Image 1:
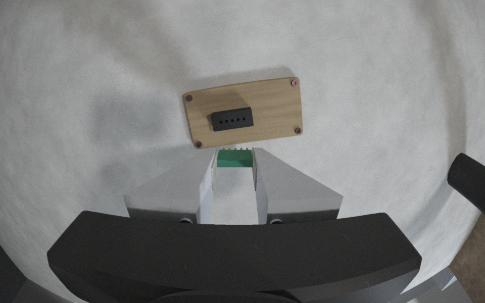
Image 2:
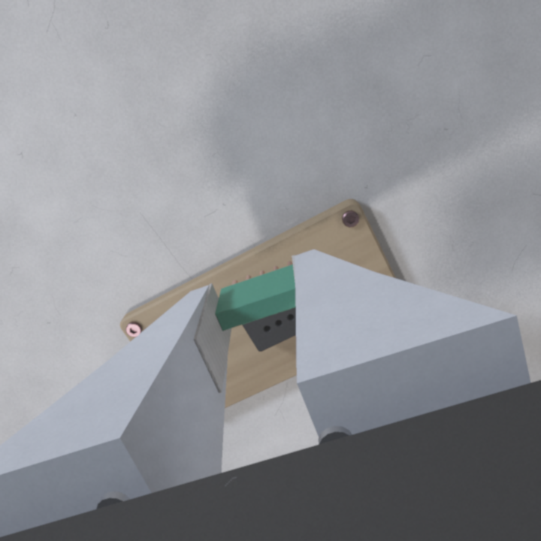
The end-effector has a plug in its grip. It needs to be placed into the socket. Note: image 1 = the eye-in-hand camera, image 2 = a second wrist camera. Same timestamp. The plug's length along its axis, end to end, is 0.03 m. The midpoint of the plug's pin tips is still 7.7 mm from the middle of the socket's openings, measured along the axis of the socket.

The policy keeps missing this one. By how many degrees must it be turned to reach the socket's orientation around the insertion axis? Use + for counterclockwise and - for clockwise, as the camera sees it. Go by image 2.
8°
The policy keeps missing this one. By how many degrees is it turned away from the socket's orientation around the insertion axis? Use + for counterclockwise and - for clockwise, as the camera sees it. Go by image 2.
-8°
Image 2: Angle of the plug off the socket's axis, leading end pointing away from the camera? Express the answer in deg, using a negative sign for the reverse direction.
0
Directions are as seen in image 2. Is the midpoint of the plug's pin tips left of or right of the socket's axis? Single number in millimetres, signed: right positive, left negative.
-10
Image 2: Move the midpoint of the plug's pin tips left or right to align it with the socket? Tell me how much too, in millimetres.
right, 10 mm
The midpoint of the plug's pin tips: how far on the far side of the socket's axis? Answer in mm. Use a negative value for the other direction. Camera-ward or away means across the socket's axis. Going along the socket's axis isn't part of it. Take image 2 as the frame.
-21
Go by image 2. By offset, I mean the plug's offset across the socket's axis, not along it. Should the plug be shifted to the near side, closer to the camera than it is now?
No
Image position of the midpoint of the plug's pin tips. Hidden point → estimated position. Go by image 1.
[235, 148]
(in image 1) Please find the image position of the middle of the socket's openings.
[232, 120]
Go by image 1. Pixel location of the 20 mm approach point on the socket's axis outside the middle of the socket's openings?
[231, 126]
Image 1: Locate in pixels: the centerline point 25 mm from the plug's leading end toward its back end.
[234, 161]
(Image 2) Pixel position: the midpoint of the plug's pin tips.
[262, 273]
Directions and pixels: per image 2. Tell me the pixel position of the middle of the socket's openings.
[290, 317]
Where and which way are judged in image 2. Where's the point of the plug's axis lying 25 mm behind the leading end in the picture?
[260, 302]
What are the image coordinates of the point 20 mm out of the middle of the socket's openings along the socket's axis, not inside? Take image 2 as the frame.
[292, 343]
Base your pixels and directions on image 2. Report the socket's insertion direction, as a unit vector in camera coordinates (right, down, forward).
[0.00, -0.35, 0.94]
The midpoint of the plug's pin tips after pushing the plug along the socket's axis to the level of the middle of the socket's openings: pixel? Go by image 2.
[262, 265]
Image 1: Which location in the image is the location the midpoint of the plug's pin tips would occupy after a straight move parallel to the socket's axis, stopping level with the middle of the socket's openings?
[235, 145]
